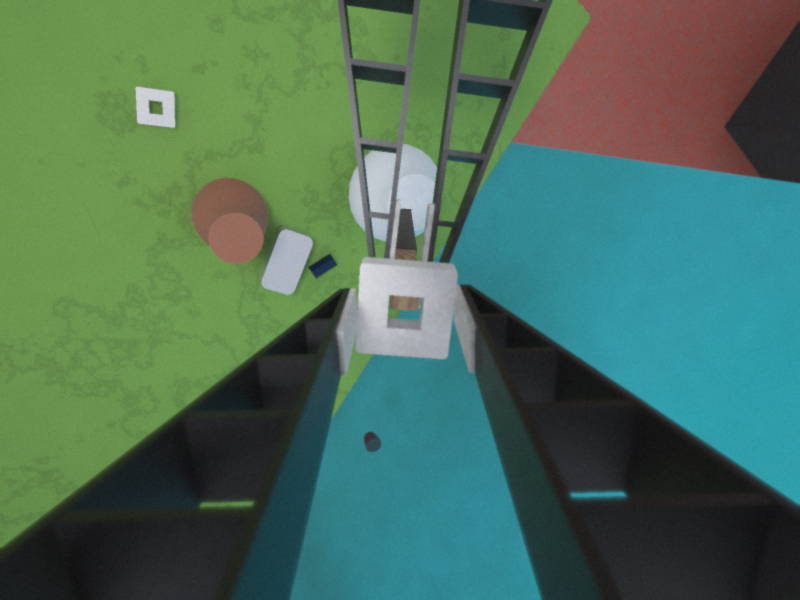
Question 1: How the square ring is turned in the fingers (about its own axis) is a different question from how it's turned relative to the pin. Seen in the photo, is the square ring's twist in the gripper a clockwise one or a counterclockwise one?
It's a clockwise twist.
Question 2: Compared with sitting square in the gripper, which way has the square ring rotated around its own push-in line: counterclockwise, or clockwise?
It has rotated clockwise, by 6 degrees.
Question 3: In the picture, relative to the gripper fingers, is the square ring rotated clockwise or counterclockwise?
It's rotated clockwise.
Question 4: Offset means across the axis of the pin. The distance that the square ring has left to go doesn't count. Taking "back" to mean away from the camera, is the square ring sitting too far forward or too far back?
too far back
